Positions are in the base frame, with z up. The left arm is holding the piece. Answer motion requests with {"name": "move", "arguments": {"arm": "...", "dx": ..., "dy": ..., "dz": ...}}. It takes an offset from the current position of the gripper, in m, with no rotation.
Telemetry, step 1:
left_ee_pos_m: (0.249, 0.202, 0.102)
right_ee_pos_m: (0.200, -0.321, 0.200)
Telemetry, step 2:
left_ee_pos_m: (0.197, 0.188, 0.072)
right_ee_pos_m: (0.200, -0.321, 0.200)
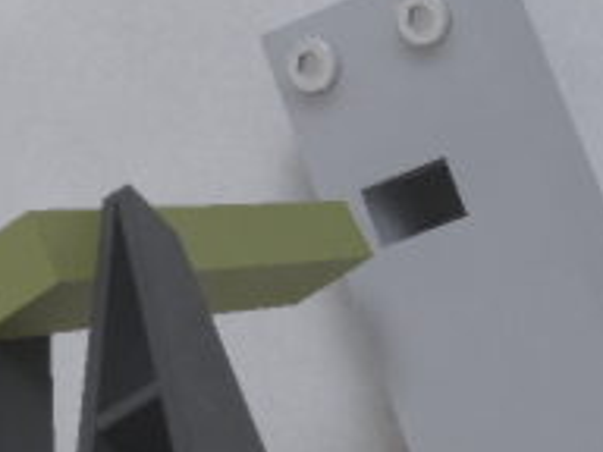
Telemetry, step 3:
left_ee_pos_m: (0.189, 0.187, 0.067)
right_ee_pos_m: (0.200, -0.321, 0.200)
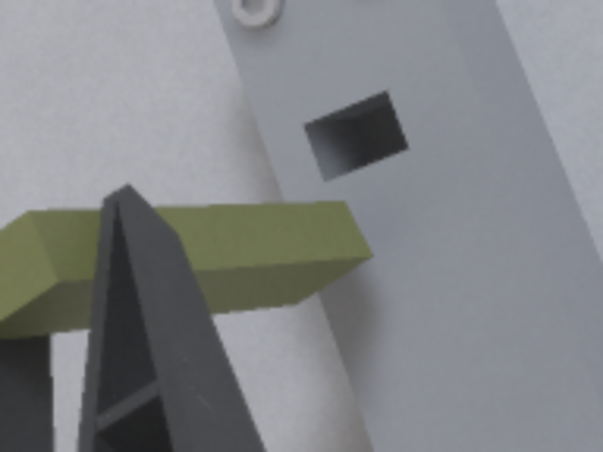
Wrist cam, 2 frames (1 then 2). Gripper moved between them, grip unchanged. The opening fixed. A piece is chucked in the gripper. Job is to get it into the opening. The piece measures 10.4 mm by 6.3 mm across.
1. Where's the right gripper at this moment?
(0.200, -0.321, 0.200)

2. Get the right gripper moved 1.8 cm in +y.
{"name": "move", "arguments": {"arm": "right", "dx": 0.000, "dy": 0.018, "dz": 0.000}}
